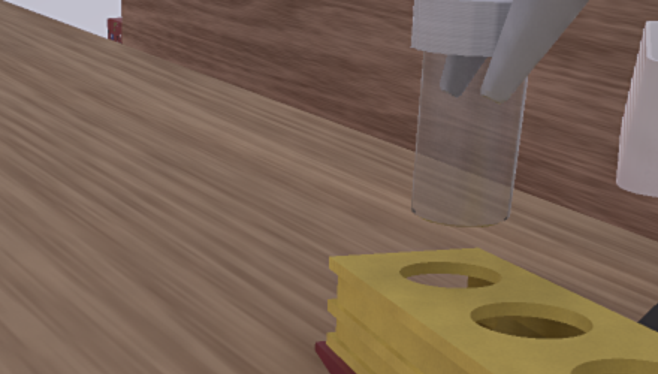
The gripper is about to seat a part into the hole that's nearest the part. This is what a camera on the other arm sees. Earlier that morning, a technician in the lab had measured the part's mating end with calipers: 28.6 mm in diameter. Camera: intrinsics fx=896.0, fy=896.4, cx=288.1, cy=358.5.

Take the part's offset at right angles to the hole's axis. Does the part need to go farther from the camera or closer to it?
Farther from the camera, by 3.8 mm.

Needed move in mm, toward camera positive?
-3.8 mm

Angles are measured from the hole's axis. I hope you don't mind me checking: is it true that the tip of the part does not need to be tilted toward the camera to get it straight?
No

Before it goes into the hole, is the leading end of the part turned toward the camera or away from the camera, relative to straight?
away

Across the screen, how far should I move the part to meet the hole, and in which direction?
1.3 mm to the left

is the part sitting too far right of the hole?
yes

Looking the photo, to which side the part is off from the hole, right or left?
Right
